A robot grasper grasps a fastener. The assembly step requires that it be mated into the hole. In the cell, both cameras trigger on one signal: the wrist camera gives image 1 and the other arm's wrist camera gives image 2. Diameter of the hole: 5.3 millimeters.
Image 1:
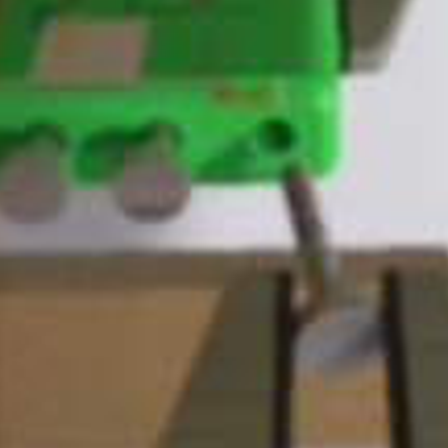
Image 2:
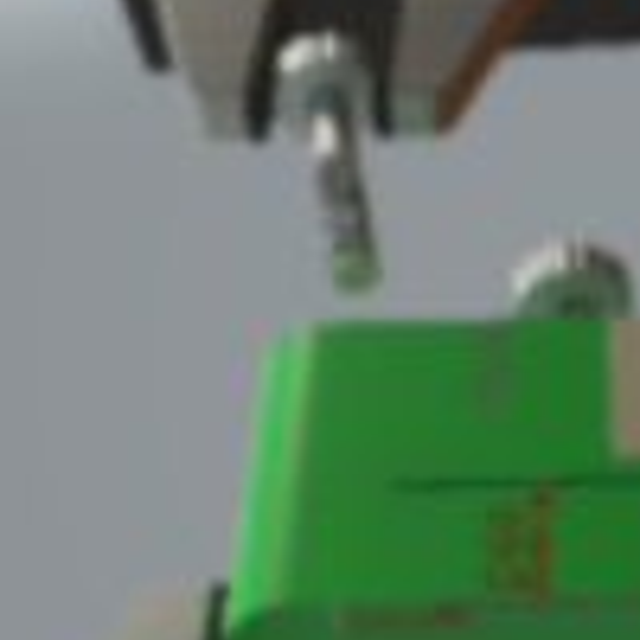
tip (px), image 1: [294, 173]
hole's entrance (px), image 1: [272, 138]
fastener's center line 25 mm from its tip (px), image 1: [332, 312]
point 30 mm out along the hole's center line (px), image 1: [267, 294]
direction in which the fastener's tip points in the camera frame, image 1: [-0.22, -0.51, 0.83]
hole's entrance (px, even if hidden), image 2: [386, 383]
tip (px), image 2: [356, 276]
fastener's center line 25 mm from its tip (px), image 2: [329, 109]
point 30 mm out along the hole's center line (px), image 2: [406, 161]
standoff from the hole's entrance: 10.7 mm
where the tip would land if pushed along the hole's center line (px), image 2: [346, 363]
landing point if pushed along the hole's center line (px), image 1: [295, 124]
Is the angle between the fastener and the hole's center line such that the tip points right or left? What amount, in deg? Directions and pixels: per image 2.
right, 9°
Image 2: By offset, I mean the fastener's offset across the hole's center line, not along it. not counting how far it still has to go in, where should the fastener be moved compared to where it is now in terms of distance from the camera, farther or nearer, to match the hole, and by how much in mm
farther, 1.6 mm
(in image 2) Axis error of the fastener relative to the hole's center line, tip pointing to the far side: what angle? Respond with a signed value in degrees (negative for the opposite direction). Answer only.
-2
